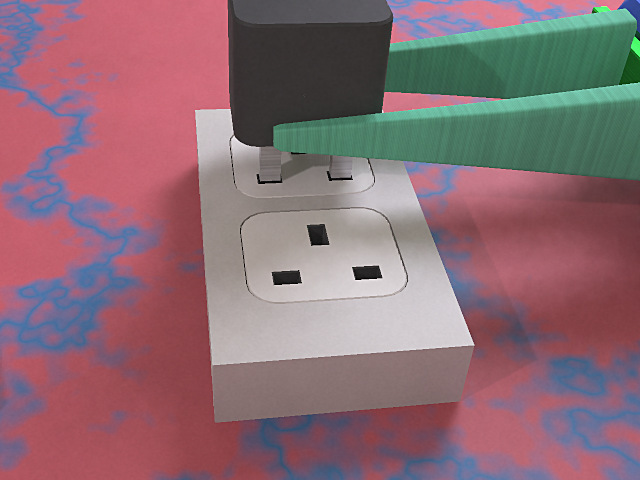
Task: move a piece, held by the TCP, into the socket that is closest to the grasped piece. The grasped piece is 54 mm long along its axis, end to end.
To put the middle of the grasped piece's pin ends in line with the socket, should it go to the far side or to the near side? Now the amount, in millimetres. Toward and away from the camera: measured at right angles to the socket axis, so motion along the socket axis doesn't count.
0.1 mm to the far side
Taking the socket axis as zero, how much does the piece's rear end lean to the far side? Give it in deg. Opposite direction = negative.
0
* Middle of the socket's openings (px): (300, 159)
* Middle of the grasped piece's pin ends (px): (300, 159)
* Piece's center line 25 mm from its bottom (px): (304, 90)
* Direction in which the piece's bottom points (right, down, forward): [-0.06, 0.76, 0.65]
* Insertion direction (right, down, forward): [-0.06, 0.76, 0.65]
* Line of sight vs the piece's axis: 55 degrees
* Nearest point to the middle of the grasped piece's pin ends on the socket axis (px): (300, 158)
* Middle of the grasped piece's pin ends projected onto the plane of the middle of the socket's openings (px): (300, 159)
